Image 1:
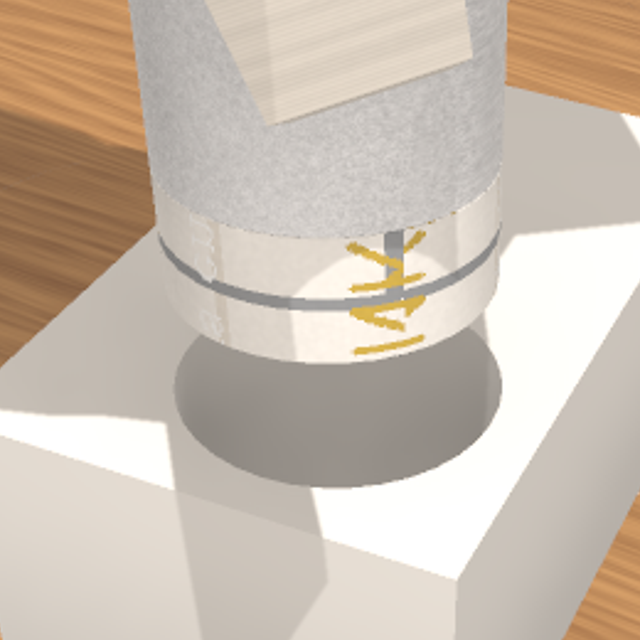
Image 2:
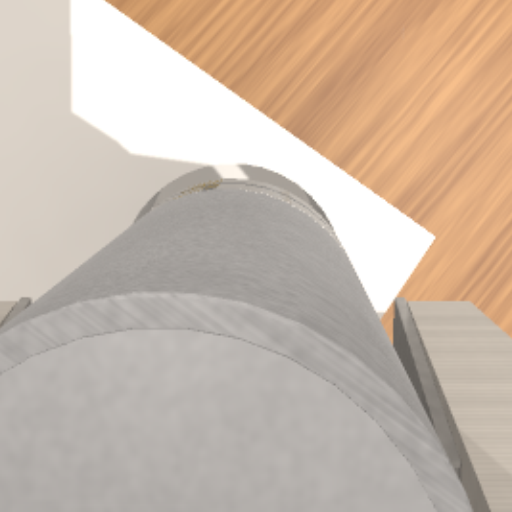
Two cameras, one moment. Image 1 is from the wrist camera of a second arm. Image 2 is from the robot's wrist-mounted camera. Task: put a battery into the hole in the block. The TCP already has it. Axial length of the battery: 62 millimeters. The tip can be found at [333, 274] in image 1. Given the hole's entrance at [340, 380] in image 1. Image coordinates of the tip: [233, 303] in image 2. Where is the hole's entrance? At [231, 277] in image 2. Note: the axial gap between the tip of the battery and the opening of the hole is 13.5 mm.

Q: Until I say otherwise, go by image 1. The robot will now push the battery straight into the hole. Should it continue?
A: Not yet. Tilt the battery's back end 3° towards the camera, pivoting on its tip. Then push it straight in.
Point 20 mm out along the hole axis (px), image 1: [334, 216]
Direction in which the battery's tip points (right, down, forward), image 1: [-0.05, 0.76, 0.64]
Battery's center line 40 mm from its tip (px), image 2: [201, 443]
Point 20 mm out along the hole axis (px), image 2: [231, 314]
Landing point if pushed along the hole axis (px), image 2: [233, 279]
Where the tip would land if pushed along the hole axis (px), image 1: [337, 382]

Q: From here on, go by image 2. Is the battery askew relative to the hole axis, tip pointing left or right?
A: Right
